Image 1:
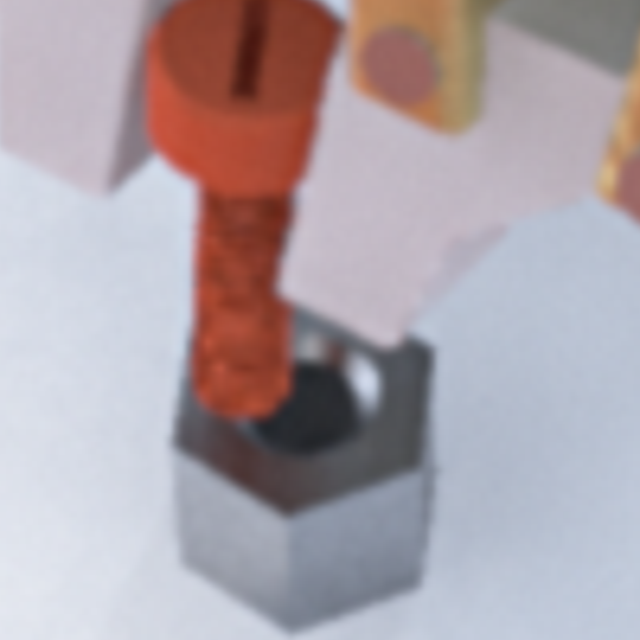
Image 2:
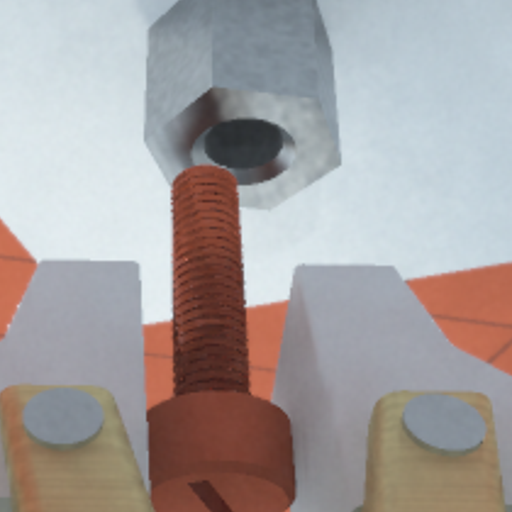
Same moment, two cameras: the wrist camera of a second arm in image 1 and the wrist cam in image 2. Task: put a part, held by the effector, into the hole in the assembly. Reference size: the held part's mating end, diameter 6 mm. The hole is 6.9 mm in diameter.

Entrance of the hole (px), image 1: (304, 396)
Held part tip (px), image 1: (239, 380)
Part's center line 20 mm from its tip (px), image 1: (247, 165)
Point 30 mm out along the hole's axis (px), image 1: (291, 91)
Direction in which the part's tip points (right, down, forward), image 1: [-0.01, 0.66, 0.75]
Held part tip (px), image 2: (204, 186)
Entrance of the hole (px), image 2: (243, 153)
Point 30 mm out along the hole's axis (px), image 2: (251, 478)
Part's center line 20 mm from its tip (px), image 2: (211, 382)
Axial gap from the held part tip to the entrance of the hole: 2.1 mm
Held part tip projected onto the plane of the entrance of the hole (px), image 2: (204, 167)
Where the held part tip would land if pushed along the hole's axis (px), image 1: (240, 400)
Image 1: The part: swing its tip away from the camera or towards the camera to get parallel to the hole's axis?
Away
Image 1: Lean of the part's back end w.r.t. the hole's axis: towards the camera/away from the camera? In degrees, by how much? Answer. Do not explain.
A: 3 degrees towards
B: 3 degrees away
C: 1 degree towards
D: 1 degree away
B
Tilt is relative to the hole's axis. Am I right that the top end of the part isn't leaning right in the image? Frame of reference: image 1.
No
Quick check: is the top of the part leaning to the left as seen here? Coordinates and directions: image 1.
No.
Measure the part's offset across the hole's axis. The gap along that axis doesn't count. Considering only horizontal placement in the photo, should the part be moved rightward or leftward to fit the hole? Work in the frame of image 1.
It should be moved rightward.
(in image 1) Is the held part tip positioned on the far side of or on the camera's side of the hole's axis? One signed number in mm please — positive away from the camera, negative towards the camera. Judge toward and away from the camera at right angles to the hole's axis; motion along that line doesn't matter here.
0.0
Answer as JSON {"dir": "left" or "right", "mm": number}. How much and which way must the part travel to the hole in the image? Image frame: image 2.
{"dir": "right", "mm": 3.4}
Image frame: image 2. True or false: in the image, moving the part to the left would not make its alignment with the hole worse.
False
